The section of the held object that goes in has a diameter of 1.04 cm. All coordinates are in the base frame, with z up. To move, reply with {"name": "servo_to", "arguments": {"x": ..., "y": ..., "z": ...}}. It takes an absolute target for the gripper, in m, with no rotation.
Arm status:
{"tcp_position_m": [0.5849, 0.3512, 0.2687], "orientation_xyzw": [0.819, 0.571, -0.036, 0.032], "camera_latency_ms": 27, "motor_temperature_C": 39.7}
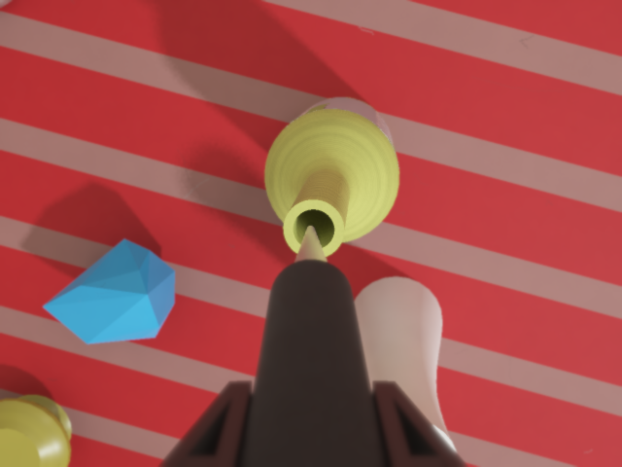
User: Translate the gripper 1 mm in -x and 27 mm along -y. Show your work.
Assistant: Now at [0.5849, 0.3512, 0.2687]
Move by [-0.0010, -0.0270, 0.0000]
x: 0.5849 - 0.0010 = 0.5839
y: 0.3512 - 0.0270 = 0.3242
z: 0.2687 + 0.0000 = 0.2687
=> {"name": "servo_to", "arguments": {"x": 0.5839, "y": 0.3242, "z": 0.2687}}
